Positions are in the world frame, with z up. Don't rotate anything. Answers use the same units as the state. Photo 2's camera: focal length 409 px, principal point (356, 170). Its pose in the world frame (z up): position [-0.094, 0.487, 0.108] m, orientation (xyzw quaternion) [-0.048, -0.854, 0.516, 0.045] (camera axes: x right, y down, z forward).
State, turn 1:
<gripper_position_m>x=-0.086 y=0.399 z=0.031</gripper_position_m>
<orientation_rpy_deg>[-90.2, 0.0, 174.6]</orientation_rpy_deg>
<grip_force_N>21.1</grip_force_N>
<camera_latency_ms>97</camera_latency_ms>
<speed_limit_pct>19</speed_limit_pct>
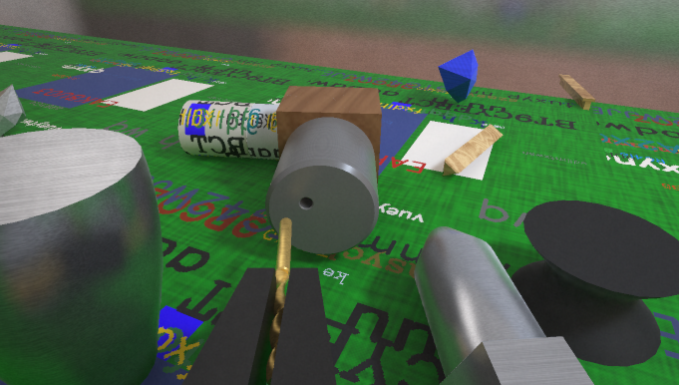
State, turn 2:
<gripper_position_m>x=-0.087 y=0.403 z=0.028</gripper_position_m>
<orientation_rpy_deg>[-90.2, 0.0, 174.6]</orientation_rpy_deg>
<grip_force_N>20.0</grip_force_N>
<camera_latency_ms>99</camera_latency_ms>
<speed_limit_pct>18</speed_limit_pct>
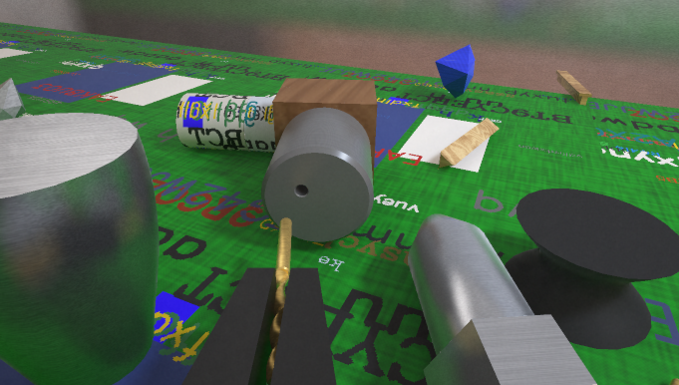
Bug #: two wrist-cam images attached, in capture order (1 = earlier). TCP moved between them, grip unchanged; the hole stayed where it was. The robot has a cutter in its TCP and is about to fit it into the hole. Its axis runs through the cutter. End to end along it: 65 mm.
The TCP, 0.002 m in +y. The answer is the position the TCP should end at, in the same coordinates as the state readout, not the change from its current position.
x=-0.087 y=0.405 z=0.028

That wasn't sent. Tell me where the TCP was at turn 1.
x=-0.086 y=0.399 z=0.031

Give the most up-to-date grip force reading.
20.0 N

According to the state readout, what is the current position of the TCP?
x=-0.087 y=0.403 z=0.028
